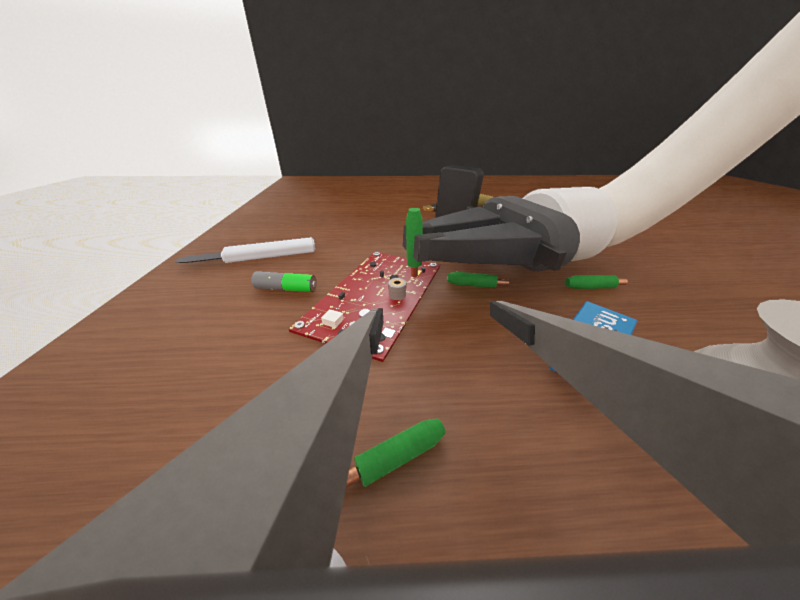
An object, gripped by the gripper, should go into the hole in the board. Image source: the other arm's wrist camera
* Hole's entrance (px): (397, 282)
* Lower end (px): (414, 276)
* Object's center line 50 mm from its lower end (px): (414, 212)
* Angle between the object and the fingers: 95°
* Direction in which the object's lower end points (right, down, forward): [0.04, 0.80, 0.60]
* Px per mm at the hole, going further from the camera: 0.7
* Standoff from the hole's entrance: 5 mm
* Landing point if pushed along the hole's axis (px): (414, 281)

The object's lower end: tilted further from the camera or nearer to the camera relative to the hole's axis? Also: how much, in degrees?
Further, 1°
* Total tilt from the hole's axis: 3°
